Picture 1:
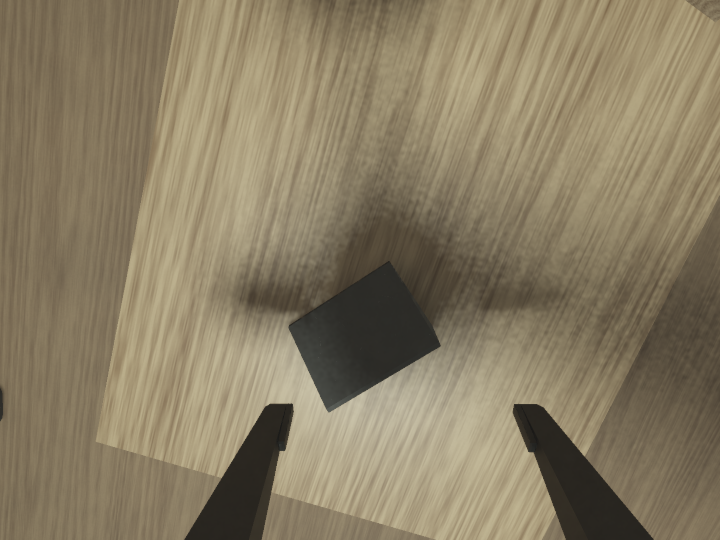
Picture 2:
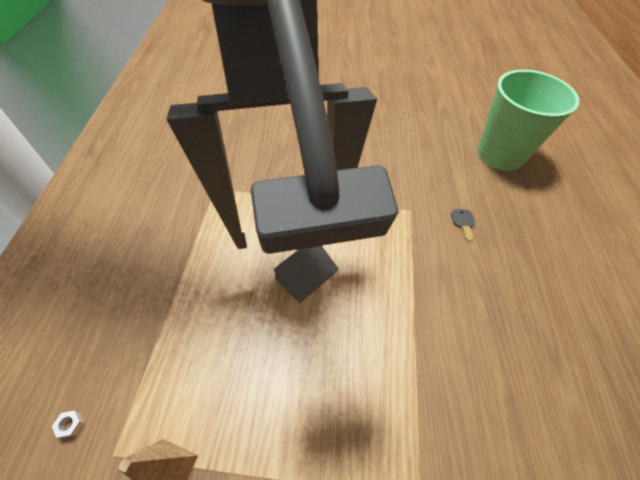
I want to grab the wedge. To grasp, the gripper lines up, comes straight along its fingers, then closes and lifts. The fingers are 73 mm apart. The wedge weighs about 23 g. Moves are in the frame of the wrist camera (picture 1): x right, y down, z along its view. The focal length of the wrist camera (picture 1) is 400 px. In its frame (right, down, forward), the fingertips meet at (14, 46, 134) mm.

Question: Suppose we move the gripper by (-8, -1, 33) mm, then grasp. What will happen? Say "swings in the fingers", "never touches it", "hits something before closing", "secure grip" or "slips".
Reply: slips

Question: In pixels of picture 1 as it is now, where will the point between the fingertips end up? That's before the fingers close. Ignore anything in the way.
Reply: (374, 377)

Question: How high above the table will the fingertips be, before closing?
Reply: 16 mm
